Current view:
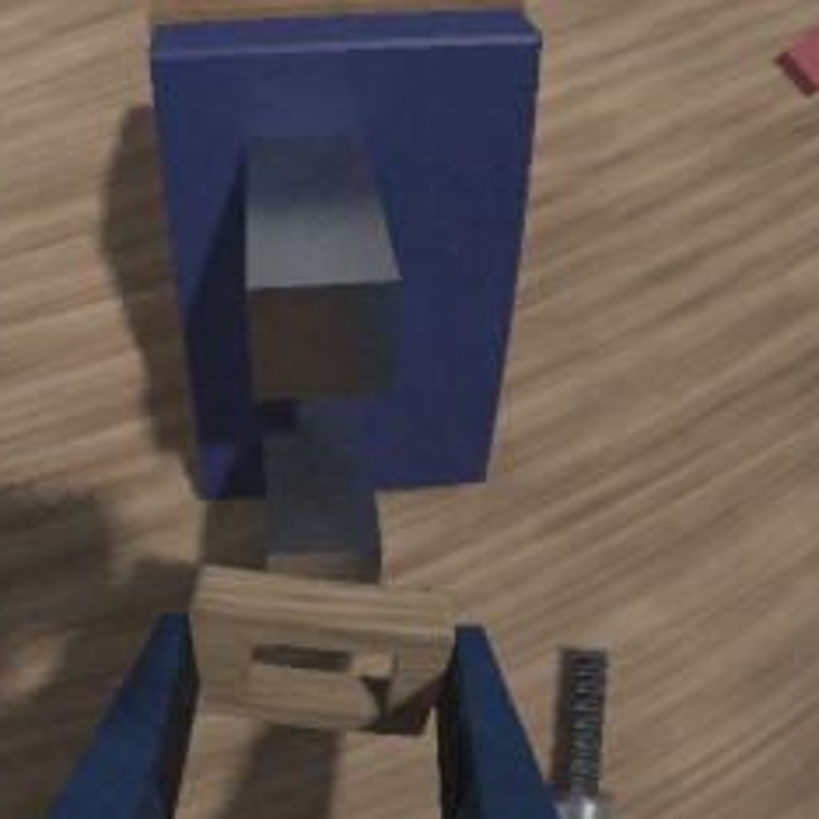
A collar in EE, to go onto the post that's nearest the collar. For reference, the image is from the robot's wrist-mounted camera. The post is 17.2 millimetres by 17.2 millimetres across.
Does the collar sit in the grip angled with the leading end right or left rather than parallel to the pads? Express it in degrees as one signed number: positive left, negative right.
-5

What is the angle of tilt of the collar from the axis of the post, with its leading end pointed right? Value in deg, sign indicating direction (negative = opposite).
11

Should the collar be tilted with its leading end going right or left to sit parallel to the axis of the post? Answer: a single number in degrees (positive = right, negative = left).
-11

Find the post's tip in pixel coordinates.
(324, 584)

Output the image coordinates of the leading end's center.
(323, 639)

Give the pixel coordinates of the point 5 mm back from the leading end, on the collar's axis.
(318, 668)

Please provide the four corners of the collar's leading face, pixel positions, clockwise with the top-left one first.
(199, 561), (458, 589), (425, 697), (213, 673)

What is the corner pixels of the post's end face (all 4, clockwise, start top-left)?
(266, 555), (382, 548), (377, 609), (271, 615)

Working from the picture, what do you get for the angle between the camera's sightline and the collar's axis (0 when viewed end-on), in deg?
61 degrees

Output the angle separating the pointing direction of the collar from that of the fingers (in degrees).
12 degrees

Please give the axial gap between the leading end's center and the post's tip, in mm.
10.3 mm

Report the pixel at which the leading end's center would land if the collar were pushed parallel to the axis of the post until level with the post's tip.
(319, 584)
